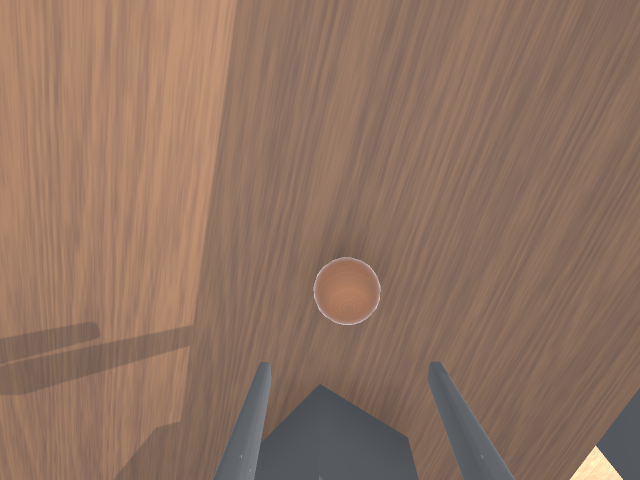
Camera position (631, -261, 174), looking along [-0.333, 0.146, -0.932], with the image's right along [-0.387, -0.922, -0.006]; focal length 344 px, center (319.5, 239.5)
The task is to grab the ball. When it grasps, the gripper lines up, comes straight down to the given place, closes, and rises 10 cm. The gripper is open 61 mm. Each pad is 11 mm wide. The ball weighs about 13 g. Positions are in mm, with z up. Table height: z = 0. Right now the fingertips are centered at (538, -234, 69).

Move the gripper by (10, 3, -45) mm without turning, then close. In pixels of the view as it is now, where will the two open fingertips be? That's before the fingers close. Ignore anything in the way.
(269, 295) and (391, 294)

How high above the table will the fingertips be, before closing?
24 mm

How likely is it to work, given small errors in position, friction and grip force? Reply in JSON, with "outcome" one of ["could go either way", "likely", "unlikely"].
{"outcome": "could go either way"}
